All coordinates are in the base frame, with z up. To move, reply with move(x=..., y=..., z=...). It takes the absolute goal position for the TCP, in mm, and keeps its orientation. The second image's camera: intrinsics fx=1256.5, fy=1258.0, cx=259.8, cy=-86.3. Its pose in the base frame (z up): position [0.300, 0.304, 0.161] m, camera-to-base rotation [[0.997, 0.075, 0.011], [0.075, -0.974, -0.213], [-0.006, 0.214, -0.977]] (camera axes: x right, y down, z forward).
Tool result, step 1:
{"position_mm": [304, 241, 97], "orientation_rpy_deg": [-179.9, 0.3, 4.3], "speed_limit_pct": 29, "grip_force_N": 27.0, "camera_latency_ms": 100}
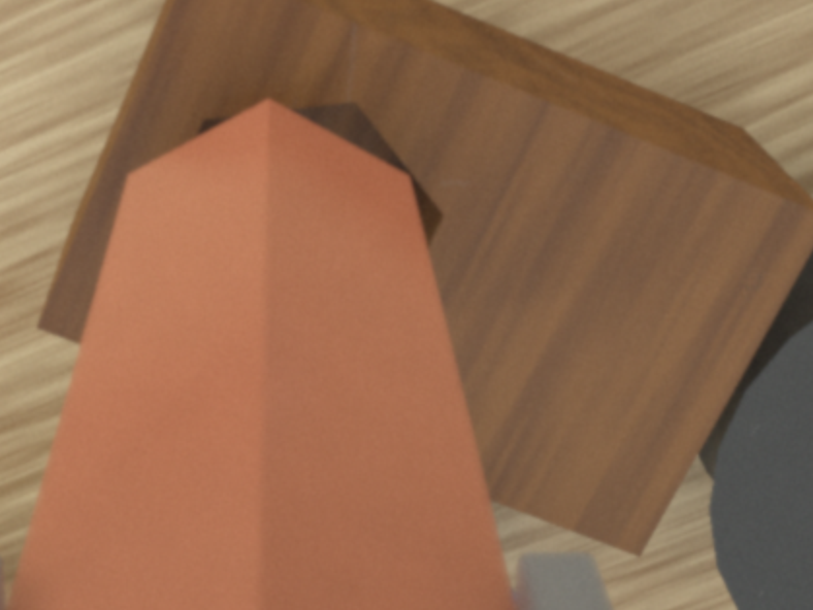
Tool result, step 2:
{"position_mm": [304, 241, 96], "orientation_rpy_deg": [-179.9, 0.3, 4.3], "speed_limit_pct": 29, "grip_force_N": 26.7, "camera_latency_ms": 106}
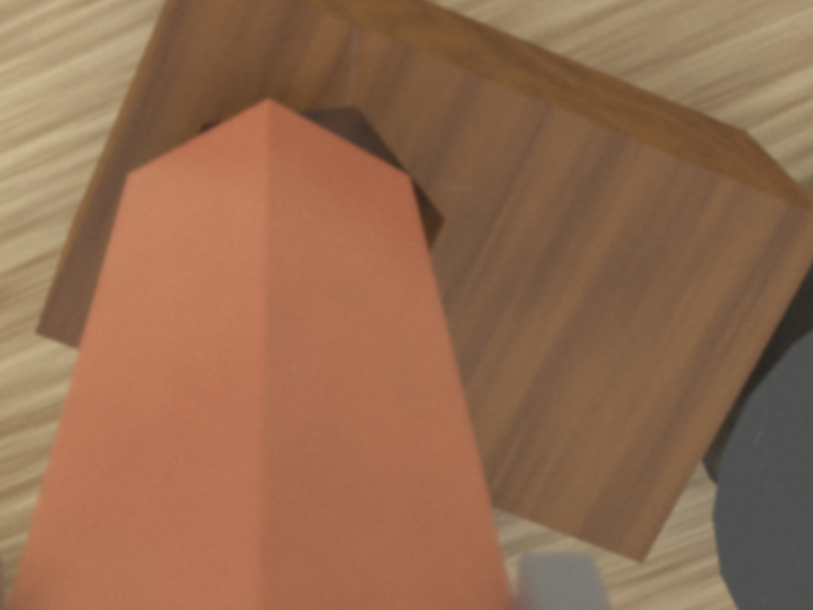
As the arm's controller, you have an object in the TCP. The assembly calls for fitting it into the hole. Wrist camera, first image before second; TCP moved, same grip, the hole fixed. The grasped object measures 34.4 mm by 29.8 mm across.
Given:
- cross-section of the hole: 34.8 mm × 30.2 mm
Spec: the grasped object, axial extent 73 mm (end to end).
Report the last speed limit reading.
29%
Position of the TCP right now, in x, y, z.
[304, 241, 96]
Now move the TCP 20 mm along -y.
move(x=304, y=221, z=96)
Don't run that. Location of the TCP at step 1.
[304, 241, 97]
